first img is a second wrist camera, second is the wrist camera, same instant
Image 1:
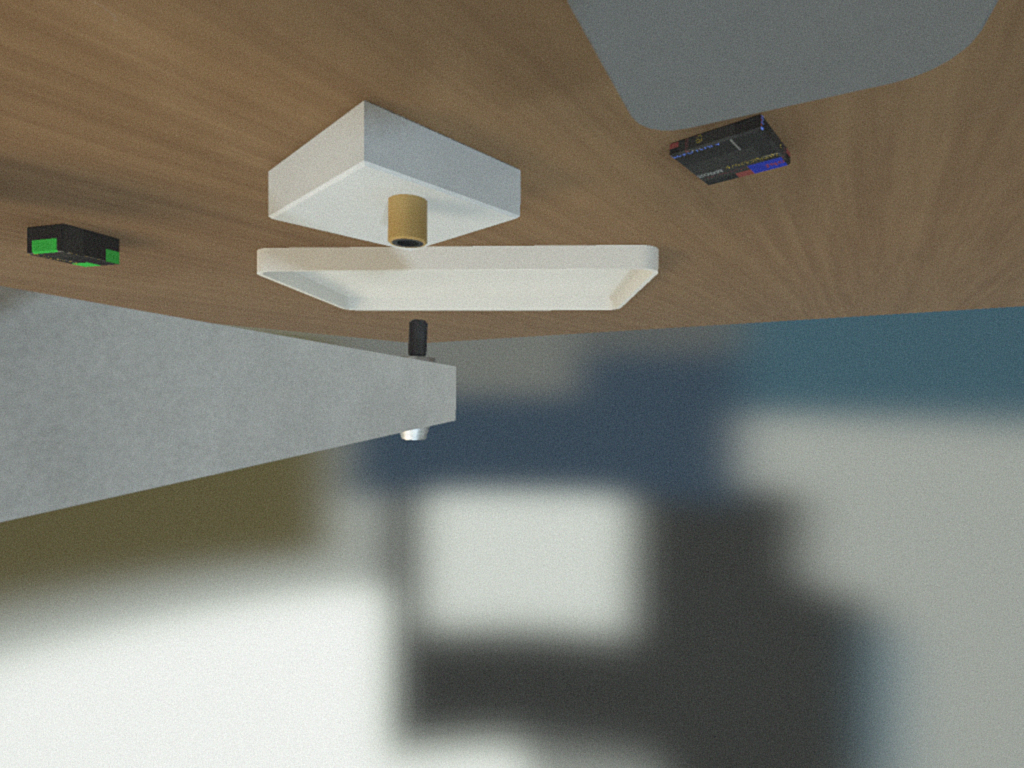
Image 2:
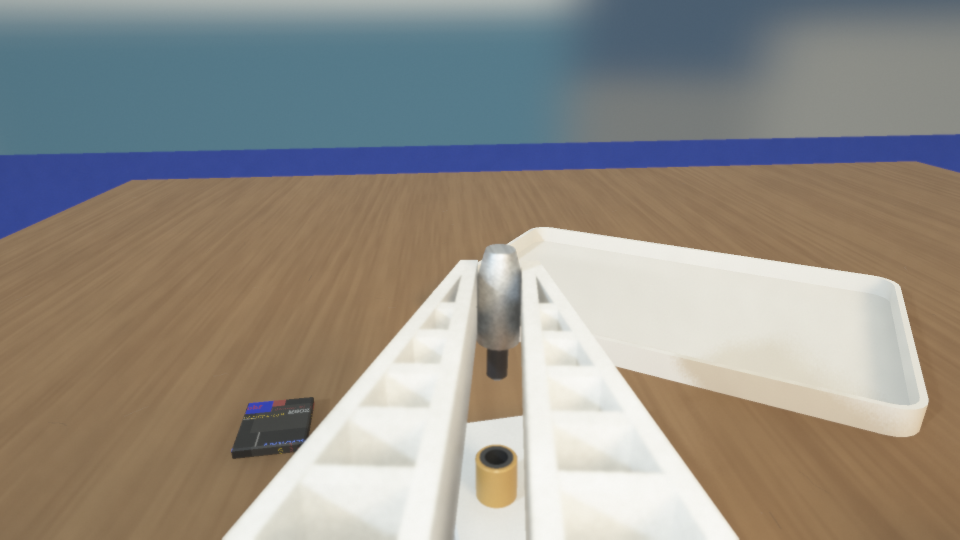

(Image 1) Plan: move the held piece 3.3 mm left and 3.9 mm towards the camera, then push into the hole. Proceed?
No. Tilt the held piece's tail end 2° right, pivoting on its tip. Then make that move, and guide it straight in.
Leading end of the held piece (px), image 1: (418, 320)
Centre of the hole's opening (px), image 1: (407, 243)
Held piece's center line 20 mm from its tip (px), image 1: (415, 387)
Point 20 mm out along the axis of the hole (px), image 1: (407, 312)
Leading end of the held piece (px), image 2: (496, 376)
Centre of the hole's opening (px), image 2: (496, 457)
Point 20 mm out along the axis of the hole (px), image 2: (496, 392)
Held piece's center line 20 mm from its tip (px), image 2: (498, 306)
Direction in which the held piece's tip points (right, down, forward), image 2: [-0.01, 0.92, 0.39]
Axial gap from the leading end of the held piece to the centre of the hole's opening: 21.5 mm
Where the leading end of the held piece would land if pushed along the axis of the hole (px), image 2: (496, 444)
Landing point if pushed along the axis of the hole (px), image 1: (419, 247)

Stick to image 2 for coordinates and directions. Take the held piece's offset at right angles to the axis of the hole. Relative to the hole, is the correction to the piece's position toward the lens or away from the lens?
Toward the lens

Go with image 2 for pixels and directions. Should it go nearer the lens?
Yes

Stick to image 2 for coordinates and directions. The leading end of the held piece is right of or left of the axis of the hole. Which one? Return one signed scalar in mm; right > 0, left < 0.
0.1

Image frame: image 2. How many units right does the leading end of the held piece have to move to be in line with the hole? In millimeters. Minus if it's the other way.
-0.1
